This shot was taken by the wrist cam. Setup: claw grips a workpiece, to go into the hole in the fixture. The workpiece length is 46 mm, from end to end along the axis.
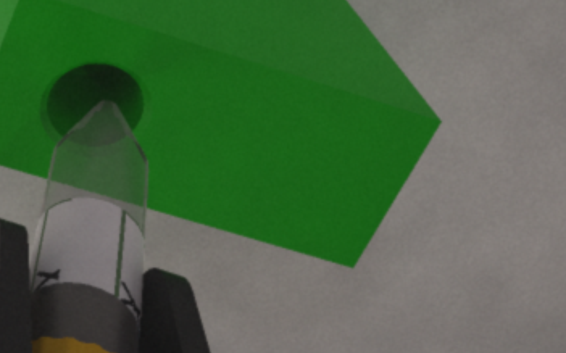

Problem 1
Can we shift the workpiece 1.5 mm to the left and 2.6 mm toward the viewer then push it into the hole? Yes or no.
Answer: No. That move goes the wrong way. Swing the workpiece's back end 11 degrees to the right and 3 degrees toward the viewer, pivoting on its tip. Shift the workpiece 1.5 mm to the left and 2.6 mm away from the viewer. Then slide it straight in.
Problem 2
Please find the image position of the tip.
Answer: [107, 109]
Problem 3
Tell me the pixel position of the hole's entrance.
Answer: [96, 109]
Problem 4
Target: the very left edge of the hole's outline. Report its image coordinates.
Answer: [47, 117]
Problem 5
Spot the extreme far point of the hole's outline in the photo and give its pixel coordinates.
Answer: [102, 150]
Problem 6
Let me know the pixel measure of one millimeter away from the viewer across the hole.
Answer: 6.1
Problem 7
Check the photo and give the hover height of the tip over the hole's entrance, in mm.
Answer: 4.1 mm
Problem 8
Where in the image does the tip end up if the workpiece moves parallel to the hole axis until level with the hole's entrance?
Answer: [104, 92]
